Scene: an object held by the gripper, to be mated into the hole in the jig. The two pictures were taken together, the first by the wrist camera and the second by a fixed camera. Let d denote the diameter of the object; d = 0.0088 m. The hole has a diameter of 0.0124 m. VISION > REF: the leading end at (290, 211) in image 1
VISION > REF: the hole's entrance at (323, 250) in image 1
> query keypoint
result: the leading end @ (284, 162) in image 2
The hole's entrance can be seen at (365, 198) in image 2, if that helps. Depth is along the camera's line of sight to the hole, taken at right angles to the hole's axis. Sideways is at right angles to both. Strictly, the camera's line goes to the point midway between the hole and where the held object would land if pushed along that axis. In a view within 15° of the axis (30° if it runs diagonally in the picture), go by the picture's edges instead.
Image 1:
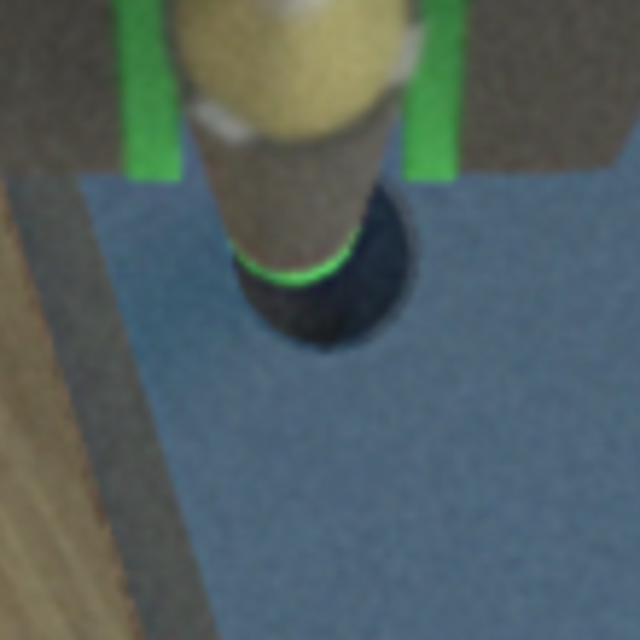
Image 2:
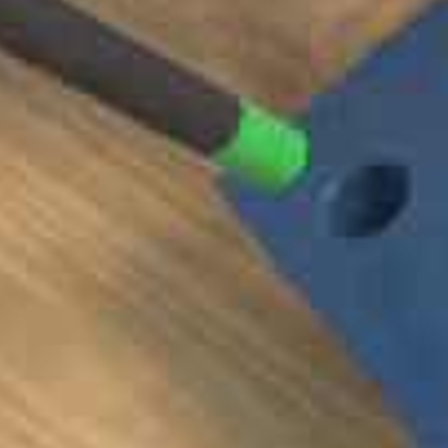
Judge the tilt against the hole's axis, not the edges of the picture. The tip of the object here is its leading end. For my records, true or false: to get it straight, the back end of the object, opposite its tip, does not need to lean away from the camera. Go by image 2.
False

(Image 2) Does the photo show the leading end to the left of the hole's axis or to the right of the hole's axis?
Left

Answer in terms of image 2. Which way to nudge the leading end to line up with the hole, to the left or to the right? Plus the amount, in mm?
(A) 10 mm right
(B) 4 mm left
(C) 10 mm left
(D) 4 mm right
D

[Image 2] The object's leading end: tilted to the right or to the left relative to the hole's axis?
Right

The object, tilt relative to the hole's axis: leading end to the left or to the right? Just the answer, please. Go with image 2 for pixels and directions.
Right

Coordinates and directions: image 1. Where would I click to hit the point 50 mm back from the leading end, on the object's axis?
(290, 157)

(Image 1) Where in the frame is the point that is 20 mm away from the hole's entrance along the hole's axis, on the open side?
(387, 197)

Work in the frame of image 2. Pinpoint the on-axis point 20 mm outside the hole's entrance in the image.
(287, 115)

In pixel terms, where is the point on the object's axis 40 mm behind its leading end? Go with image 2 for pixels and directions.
(64, 42)

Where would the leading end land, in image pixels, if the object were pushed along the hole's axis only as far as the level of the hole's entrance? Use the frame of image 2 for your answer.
(334, 213)

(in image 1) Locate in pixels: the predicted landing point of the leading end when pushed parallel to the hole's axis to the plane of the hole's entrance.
(254, 245)
